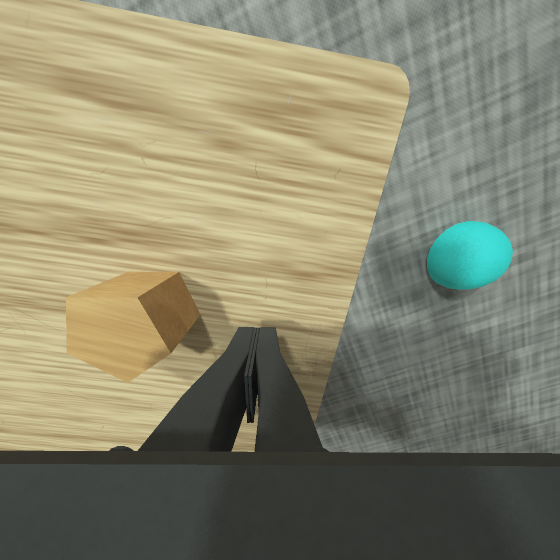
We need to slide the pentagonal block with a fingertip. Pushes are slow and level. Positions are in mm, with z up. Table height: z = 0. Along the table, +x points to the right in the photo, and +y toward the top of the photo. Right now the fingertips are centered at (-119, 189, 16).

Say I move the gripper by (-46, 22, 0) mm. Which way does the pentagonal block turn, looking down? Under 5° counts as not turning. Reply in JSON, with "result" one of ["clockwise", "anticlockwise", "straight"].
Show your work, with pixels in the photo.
The push goes from (257, 347) to (153, 305).
In the photo, it goes mostly left.
The center of mass is at (141, 318).
The push's line passes above the center of mass.
Pushing left, above the center of mass, turns it counterclockwise.
Answer: {"result": "anticlockwise"}
